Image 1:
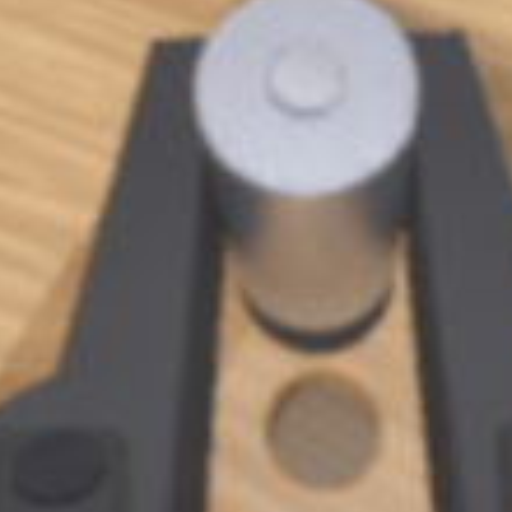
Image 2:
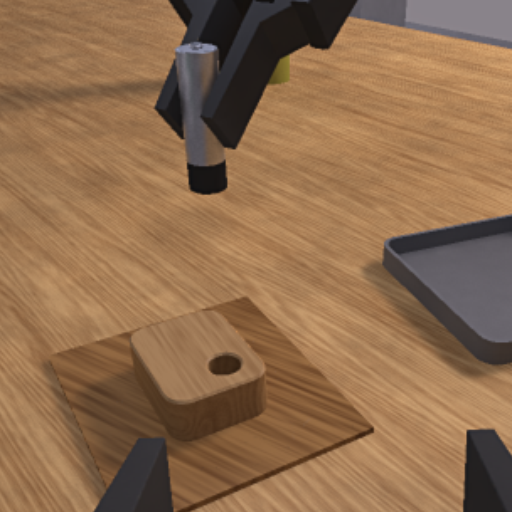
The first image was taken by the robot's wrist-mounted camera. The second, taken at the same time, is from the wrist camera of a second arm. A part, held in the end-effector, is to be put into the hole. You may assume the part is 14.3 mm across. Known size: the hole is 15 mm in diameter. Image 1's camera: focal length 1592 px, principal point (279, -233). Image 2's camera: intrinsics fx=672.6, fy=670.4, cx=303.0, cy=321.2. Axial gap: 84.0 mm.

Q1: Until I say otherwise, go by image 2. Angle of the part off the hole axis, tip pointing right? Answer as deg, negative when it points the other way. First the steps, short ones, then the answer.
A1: Tip at (208, 187)
50 mm back along its center line: (196, 47)
If it were straight, that would be at (196, 47)
The difference has a component of 0.0 px left
At about 3.02 px/mm, that's 0.0 / 3.02 = 0.0 mm
Its top leans asin(0.0 / 50) = 0° that way
So: 0

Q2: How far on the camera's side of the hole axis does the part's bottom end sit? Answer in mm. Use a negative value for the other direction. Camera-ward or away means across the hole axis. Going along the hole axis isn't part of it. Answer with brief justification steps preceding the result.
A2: Tip at (208, 187), hole at (224, 363)
Gap along the axis ≈ 84.0 mm
Pushed straight in, it lands at (224, 363)
Its miss has a component of 0.0 px towards the camera
Scale that way ≈ 1.36 px/mm
Offset = 0.0 / 1.36 = 0.0 mm
So: 0.0
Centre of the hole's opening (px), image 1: (324, 423)
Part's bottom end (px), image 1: (316, 274)
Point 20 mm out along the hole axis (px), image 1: (323, 398)
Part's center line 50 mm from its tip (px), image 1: (306, 84)
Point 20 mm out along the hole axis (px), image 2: (220, 326)
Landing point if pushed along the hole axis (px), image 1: (324, 423)
